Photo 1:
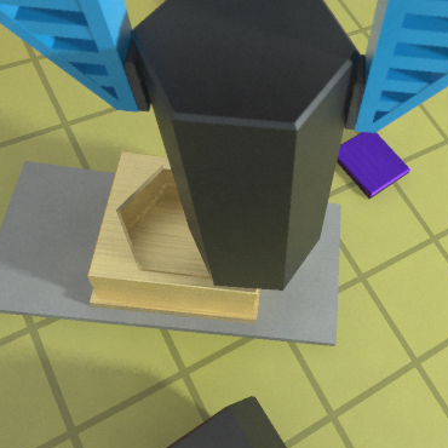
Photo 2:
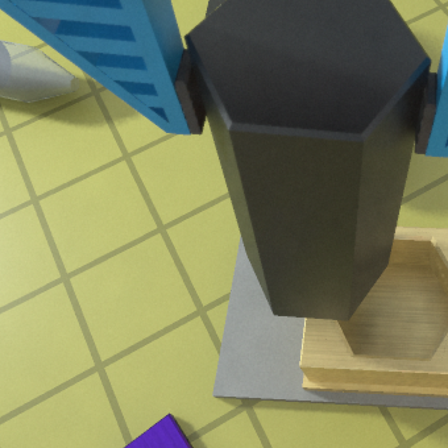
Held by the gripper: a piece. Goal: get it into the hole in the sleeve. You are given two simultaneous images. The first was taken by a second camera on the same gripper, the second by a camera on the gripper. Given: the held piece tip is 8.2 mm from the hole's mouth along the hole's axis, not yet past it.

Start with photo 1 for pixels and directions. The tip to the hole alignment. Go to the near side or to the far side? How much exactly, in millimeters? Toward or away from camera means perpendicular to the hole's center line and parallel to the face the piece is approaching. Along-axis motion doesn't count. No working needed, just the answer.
Far side, 8 mm

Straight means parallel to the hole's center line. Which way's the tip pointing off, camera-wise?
Away from the camera.

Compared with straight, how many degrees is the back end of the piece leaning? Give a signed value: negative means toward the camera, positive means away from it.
-2°

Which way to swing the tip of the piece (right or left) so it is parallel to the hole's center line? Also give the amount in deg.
Left, 6°

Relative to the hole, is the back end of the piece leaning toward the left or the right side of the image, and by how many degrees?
Toward the left side, 6 degrees
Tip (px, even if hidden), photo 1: [254, 234]
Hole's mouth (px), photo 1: [186, 219]
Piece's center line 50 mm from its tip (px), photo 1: [251, 150]
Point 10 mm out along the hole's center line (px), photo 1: [185, 204]
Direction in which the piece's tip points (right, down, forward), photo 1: [-0.08, 0.46, 0.88]
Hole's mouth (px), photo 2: [393, 294]
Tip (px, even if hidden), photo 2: [317, 260]
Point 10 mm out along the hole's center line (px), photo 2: [393, 282]
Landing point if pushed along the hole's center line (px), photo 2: [321, 271]
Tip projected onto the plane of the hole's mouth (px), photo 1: [252, 245]

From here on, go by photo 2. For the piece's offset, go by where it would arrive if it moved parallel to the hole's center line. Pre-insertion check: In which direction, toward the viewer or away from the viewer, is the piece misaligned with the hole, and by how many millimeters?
Away from the viewer, 12 mm

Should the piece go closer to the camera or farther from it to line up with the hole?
Closer
